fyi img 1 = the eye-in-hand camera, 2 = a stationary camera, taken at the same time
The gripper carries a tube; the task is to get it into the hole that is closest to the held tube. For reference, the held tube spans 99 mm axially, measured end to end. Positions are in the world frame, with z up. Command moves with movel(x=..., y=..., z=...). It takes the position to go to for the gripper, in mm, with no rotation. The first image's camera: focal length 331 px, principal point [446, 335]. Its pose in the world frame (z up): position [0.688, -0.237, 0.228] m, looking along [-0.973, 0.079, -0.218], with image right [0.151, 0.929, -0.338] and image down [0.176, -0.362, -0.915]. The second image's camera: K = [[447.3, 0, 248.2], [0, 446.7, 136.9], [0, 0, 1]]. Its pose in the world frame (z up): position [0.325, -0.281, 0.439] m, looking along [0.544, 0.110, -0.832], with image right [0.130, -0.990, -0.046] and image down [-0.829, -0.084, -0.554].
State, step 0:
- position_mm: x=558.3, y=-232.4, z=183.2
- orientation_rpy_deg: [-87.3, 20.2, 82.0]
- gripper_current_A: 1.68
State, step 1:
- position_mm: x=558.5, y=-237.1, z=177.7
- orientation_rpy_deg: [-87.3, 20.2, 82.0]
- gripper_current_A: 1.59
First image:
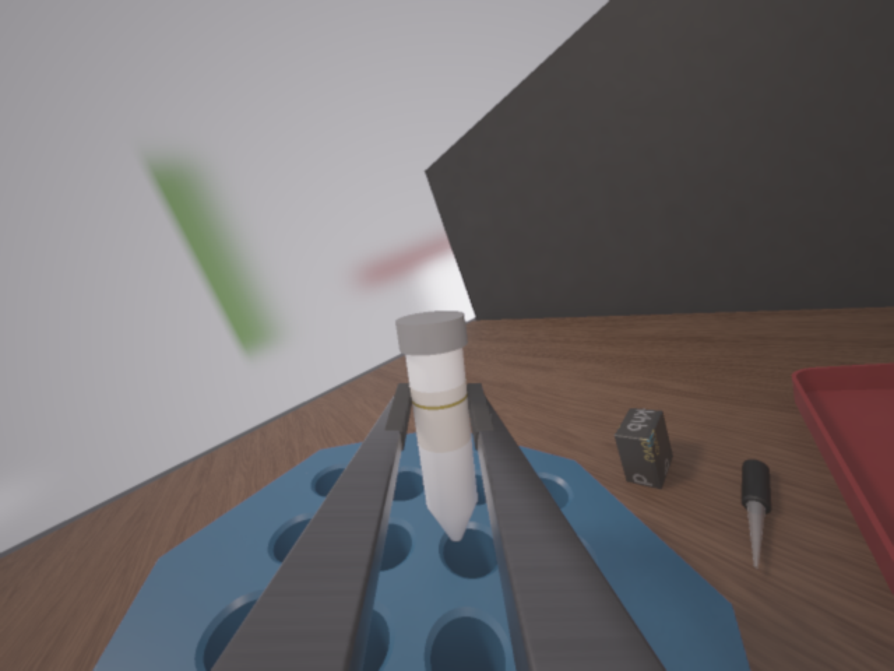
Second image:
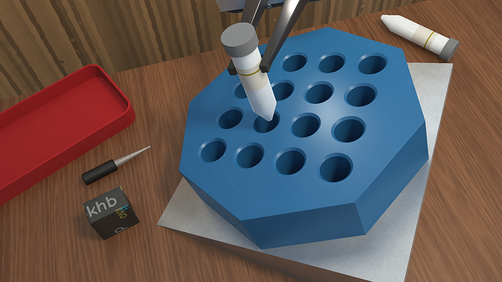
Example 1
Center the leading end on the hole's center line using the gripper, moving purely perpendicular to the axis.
movel(x=561.0, y=-231.4, z=175.6)
